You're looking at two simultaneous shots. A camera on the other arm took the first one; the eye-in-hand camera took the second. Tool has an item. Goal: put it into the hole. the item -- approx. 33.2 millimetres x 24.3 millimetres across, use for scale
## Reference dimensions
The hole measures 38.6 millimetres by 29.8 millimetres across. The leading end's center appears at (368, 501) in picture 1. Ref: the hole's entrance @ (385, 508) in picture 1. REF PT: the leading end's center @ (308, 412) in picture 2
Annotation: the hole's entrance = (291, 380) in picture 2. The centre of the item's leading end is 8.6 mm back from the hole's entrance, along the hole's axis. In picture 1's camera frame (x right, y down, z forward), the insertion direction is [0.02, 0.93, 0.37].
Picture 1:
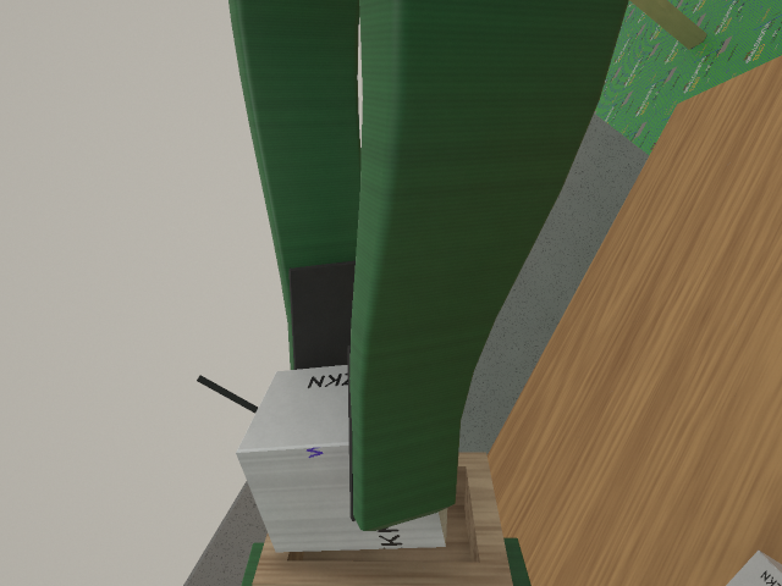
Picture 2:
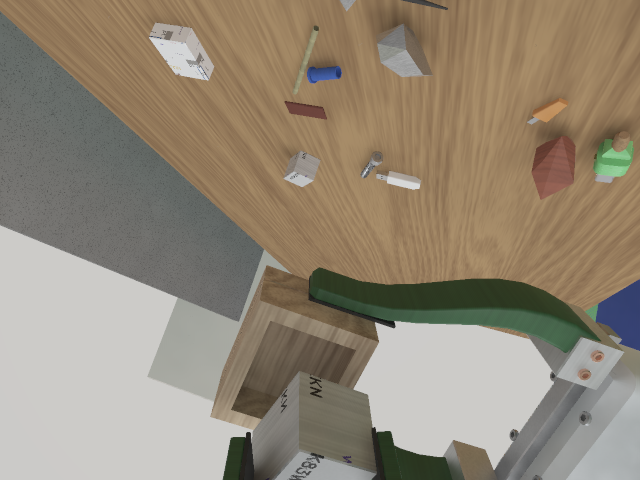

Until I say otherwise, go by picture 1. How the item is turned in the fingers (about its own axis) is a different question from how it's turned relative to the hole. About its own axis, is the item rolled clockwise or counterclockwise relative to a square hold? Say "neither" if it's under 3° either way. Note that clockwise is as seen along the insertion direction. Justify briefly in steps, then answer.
Across its leading end, its midline runs from (294, 504) to (446, 497)
Square in the fingers, that would run from (294, 535) to (437, 469)
So it's rolled about 30° clockwise
Answer: clockwise
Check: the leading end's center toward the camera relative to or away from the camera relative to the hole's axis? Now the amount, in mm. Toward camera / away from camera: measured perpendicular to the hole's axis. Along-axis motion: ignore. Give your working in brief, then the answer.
Picture 1: leading end at (368, 501), hole at (385, 508)
Picture 2: leading end at (308, 412), hole at (291, 380)
Let g be the gap along the axis, d the offset away from picture 1's camera, and s the offset to the right in picture 1
s ≈ -3.6 mm
In picture 1 it looks 1.6 mm out along the axis: 0.75 g + 0.66 d + 0.01 s = 1.6
In picture 2 it looks 6.0 mm across the axis (right is positive): -0.97 d + 0.26 s = 6.0
Solving: g = 8.5 mm, d = -7.2 mm
Answer: 7.2 mm toward
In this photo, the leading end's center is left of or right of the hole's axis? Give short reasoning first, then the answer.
Leading end at (368, 501), hole at (385, 508)
Gap along the axis ≈ 8.6 mm
Pushed straight in, it lands at (369, 533)
Its miss has a component of 16.5 px left
Scale that way ≈ 4.59 px/mm
Offset = 16.5 / 4.59 = 3.6 mm
Answer: left
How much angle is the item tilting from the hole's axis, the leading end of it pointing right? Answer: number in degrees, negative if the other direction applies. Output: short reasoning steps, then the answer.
Leading end at (368, 501)
20 mm back along its center line: (347, 425)
If it were straight, that would be at (365, 418)
The difference has a component of 18.5 px left
At about 5.19 px/mm, that's 18.5 / 5.19 = 3.6 mm
Its tail end leans asin(3.6 / 20) = 10° that way, so its leading end points right
Answer: 10
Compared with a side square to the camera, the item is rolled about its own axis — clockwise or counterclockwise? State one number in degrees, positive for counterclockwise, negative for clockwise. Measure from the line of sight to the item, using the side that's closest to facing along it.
-21
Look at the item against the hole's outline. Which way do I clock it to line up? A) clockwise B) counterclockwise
B
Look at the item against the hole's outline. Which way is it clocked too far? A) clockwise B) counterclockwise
A
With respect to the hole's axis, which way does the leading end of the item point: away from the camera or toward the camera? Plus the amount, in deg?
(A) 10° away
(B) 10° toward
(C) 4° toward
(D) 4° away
D
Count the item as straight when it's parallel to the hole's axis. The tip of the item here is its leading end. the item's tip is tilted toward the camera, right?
no
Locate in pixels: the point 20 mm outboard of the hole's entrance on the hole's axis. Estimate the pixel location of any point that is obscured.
(383, 433)
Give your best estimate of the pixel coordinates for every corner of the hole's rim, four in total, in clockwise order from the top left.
(309, 465), (466, 466), (479, 562), (287, 560)
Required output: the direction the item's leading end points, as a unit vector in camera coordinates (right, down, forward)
[0.19, 0.88, 0.44]
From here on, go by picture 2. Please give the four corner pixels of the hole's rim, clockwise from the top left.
(270, 320), (356, 350), (311, 434), (230, 409)
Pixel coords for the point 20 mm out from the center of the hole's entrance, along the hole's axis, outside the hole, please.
(289, 425)
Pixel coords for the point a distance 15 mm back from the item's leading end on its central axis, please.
(309, 455)
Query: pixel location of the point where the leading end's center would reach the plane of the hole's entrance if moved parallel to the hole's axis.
(308, 394)
